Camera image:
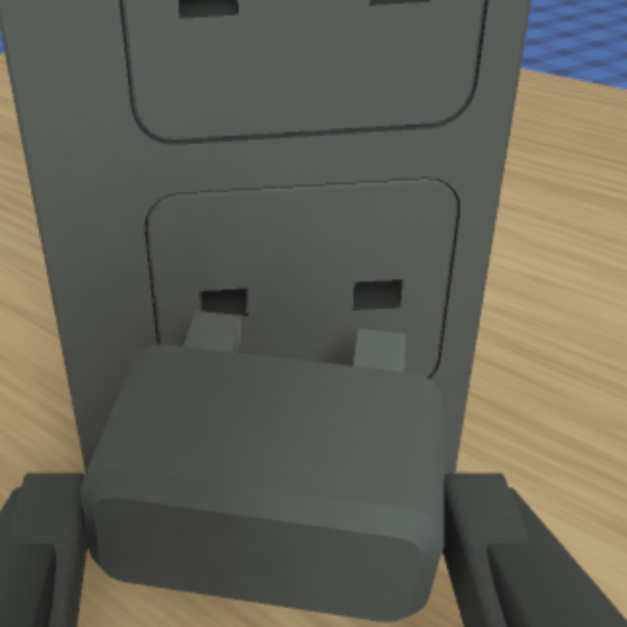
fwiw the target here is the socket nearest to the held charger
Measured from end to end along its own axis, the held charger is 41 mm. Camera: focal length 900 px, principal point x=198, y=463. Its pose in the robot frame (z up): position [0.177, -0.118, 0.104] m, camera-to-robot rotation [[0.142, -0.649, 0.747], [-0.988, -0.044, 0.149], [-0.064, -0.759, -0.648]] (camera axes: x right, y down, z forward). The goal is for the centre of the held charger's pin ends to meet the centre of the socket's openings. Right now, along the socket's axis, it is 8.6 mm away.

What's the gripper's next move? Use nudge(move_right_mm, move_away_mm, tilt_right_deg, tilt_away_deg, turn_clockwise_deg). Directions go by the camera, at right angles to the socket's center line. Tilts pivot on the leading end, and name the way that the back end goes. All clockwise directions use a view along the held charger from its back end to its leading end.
nudge(1.0, 0.1, 12, -1, -4)
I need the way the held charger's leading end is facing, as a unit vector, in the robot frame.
[1.00, -0.06, 0.04]
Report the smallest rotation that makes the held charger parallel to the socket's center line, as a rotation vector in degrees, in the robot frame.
[0, 3, 12]
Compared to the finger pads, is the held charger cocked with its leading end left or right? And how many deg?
11° right
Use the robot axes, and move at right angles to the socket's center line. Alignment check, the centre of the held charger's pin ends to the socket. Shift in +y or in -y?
-y
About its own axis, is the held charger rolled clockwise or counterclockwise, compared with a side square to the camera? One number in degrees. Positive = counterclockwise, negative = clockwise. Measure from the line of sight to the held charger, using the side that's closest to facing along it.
5
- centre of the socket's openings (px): x=300, y=299
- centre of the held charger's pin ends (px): x=298, y=332
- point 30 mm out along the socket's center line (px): x=322, y=429
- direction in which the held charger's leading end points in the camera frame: [0.20, -0.68, 0.71]
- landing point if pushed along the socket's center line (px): x=293, y=299
